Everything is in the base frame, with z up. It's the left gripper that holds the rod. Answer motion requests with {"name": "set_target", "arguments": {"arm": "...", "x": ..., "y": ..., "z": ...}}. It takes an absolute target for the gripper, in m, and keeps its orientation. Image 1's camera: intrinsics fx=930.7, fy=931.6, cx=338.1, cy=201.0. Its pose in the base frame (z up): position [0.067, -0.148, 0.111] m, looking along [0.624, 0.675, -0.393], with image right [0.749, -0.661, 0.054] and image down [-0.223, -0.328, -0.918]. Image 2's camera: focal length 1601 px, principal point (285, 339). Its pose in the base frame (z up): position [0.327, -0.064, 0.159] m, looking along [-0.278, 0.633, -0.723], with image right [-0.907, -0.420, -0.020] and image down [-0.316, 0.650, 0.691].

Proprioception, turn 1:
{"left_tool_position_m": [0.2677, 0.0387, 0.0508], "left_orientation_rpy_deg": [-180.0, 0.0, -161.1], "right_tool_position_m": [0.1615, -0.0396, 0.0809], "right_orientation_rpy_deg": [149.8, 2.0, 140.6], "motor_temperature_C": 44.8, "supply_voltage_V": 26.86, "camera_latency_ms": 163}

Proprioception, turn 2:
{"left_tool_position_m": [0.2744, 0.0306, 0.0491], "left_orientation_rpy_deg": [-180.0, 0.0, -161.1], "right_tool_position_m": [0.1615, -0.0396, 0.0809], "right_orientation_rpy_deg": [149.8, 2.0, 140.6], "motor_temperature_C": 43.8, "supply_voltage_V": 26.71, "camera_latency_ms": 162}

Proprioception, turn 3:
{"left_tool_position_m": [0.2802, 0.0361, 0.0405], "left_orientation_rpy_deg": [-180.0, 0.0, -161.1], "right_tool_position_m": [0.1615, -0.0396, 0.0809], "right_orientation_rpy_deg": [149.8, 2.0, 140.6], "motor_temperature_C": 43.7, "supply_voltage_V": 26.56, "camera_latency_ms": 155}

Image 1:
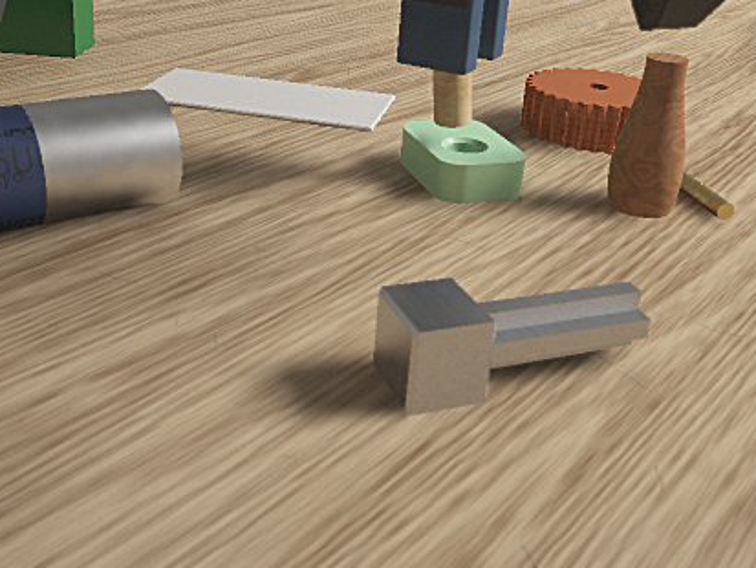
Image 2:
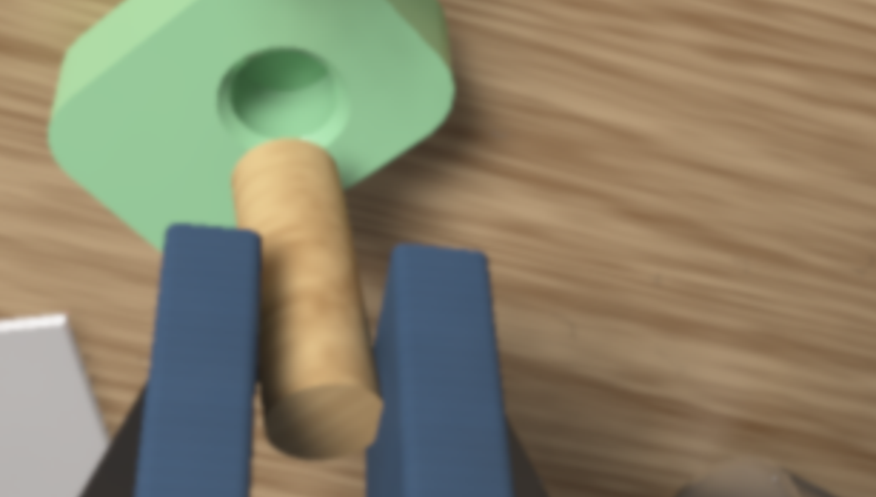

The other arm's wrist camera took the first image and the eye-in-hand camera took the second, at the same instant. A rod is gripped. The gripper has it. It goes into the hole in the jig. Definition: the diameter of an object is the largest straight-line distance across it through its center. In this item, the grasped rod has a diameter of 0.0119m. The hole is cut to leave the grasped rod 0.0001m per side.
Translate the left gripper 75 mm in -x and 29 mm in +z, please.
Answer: {"name": "set_target", "arguments": {"arm": "left", "x": 0.2052, "y": 0.0361, "z": 0.0695}}
